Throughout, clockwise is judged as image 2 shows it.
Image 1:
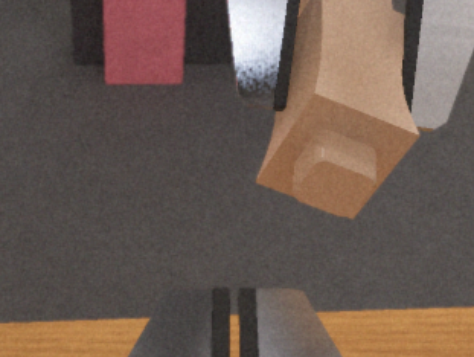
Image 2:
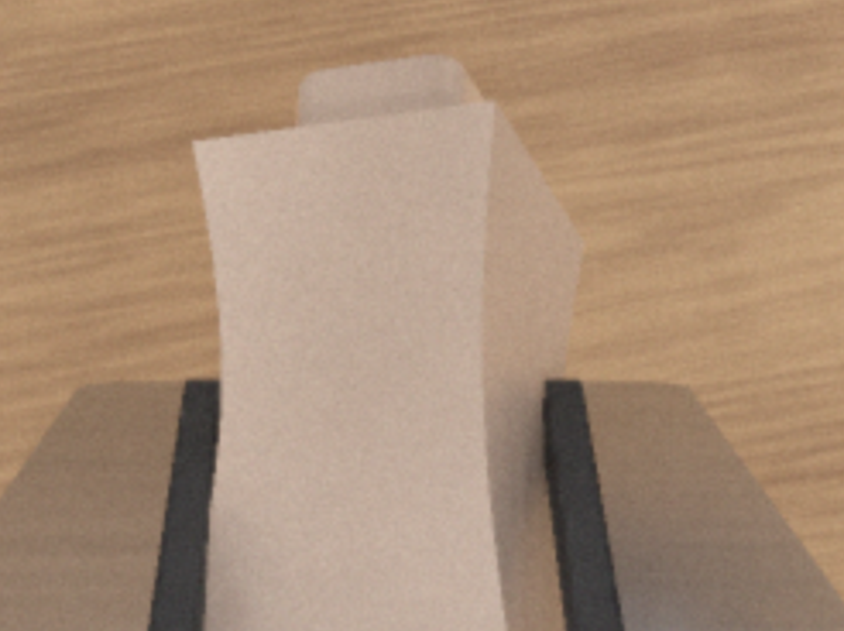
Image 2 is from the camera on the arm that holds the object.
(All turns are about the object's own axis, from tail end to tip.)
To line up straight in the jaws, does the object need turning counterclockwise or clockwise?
clockwise

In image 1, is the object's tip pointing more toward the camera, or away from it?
toward
